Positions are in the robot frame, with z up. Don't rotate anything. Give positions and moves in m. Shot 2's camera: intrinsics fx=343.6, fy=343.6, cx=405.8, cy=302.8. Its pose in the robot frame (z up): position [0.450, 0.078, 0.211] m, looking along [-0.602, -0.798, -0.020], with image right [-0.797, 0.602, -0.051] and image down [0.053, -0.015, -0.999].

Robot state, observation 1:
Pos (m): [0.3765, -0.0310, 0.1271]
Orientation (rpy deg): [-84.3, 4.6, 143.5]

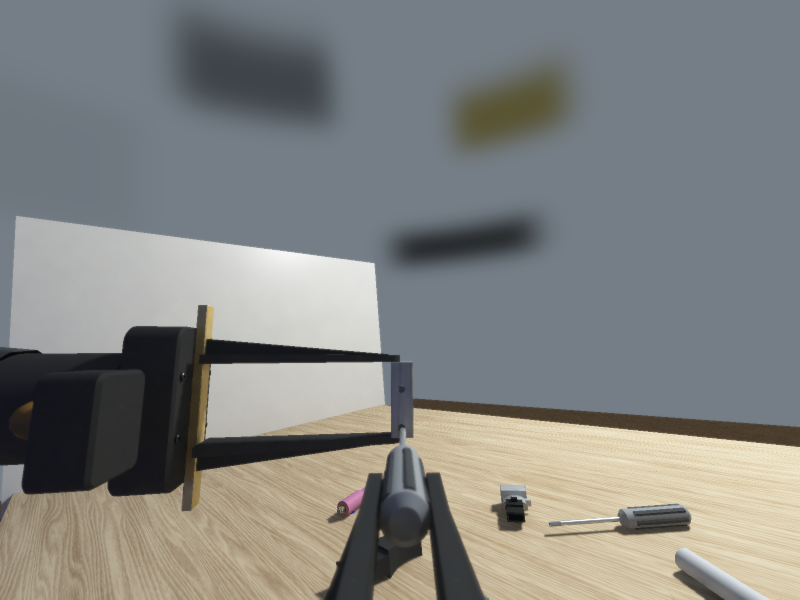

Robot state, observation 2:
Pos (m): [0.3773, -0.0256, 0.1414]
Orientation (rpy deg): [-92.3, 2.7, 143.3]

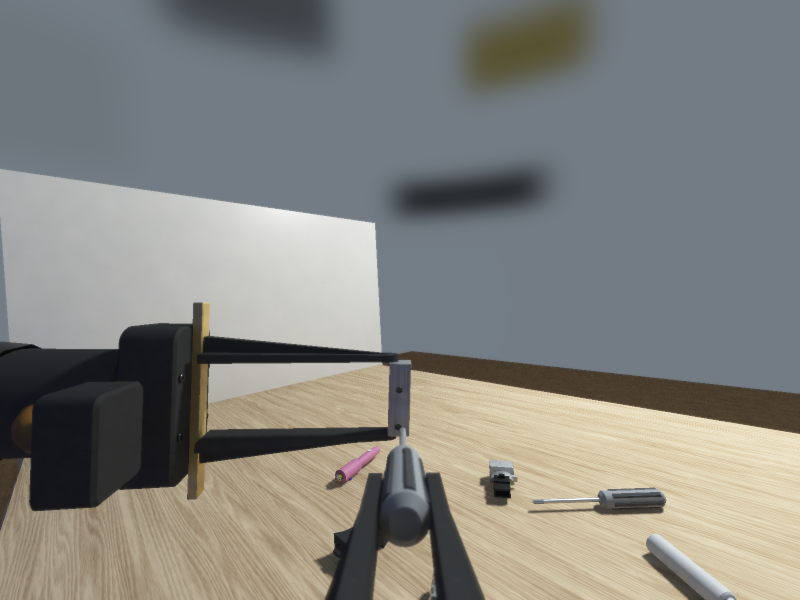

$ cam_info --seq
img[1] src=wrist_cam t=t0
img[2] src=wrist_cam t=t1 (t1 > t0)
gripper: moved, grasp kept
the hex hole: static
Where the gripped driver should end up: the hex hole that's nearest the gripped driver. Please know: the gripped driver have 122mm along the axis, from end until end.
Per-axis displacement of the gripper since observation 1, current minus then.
[0.0008, 0.0054, 0.0143]
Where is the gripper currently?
[0.3773, -0.0256, 0.1414]
